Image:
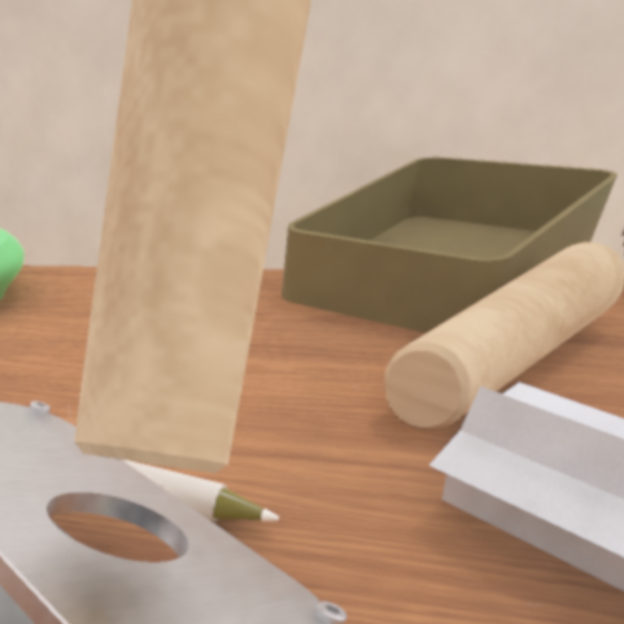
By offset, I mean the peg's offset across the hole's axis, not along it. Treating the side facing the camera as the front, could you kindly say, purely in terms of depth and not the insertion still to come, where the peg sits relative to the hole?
In front of it
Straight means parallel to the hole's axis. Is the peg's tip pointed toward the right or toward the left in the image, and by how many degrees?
Toward the right, 8.8°
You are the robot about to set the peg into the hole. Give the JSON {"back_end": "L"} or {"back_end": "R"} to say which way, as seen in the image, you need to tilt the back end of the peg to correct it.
{"back_end": "R"}
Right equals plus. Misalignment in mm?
2.2 mm
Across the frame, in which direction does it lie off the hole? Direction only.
right
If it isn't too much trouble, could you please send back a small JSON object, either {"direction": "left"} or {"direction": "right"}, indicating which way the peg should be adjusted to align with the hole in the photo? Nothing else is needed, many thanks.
{"direction": "left"}
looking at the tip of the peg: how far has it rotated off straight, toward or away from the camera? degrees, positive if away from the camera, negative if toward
-17.3°
